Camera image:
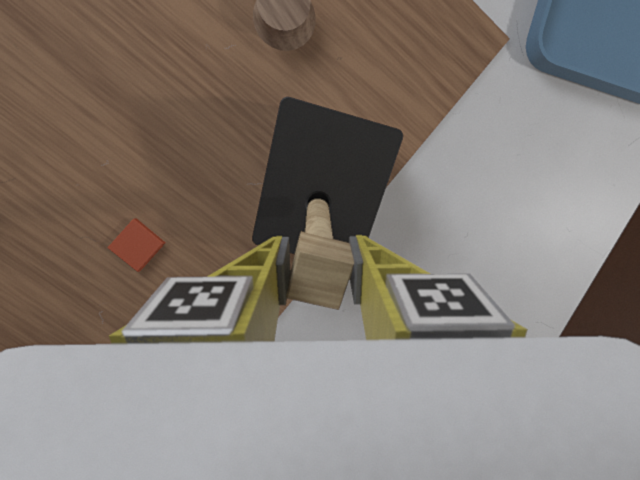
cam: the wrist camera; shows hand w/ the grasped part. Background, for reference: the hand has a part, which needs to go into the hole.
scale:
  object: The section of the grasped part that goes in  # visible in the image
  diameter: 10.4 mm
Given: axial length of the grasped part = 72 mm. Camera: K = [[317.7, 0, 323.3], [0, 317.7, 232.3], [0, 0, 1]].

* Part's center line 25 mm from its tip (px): (318, 226)
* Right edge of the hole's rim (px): (329, 203)
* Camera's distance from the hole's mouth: 16.6 cm
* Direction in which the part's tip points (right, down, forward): [-0.02, -0.35, 0.94]
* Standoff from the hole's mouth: 9.0 mm
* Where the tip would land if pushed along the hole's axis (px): (317, 204)
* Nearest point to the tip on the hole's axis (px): (318, 208)
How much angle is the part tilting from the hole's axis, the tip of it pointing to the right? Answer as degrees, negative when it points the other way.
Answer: 0
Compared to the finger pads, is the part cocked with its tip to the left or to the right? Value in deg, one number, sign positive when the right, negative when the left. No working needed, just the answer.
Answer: 0
